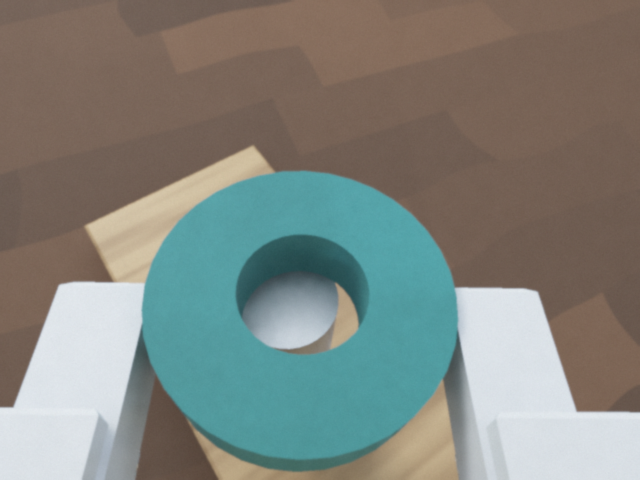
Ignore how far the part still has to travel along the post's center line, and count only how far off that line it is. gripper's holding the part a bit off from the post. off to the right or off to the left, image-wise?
to the right
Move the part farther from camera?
Yes
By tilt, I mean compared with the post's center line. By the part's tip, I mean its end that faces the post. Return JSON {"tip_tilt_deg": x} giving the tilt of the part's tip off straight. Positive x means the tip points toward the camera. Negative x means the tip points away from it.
{"tip_tilt_deg": 2}
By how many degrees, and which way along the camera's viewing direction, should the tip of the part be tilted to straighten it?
2° away from the camera
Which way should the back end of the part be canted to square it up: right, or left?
It should be canted left.
